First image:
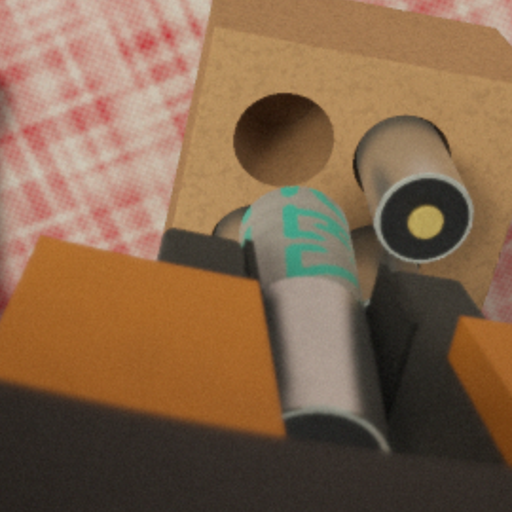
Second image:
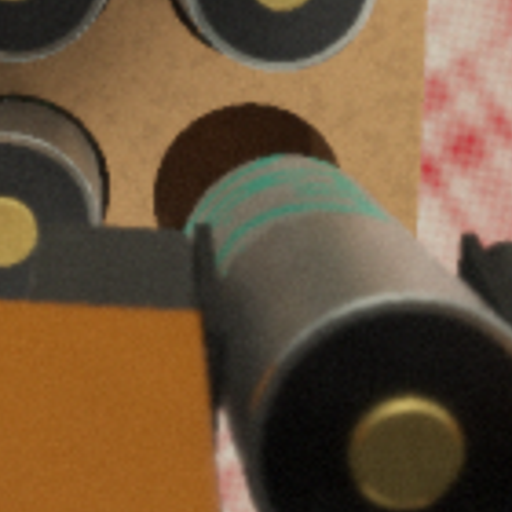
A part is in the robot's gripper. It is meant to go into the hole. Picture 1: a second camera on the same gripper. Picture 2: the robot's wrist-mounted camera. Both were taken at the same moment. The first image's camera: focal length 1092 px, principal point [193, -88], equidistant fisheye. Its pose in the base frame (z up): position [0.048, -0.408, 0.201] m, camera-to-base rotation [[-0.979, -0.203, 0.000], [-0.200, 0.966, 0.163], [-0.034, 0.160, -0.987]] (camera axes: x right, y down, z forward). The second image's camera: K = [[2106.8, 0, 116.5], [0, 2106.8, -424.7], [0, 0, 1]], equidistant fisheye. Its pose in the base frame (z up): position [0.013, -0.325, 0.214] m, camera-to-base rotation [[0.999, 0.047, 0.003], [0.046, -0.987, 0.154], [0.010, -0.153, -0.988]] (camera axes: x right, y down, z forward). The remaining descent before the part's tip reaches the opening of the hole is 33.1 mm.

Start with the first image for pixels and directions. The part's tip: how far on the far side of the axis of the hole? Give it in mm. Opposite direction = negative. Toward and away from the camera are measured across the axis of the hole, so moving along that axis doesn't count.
0.5
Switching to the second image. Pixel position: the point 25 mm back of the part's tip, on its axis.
[332, 334]
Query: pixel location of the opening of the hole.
[249, 197]
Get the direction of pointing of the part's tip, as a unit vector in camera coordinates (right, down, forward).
[-0.03, 0.15, 0.99]
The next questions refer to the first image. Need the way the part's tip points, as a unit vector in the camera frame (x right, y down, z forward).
[0.05, -0.15, 0.99]
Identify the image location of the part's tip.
[294, 235]
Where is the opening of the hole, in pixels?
[283, 140]
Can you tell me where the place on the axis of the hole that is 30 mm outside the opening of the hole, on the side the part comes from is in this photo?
[293, 221]
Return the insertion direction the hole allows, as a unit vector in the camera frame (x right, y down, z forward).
[0.03, -0.16, 0.99]
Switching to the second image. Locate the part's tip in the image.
[285, 257]
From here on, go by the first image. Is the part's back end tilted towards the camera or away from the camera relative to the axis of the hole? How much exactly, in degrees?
1 degree towards
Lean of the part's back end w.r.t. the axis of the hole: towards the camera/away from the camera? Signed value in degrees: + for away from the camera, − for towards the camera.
-1
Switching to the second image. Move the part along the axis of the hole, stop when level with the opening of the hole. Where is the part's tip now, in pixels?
[249, 191]
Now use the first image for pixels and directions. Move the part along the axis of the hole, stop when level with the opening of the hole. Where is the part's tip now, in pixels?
[282, 143]
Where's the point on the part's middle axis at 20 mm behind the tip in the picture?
[300, 310]
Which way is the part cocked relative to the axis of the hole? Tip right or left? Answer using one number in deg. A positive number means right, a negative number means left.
1
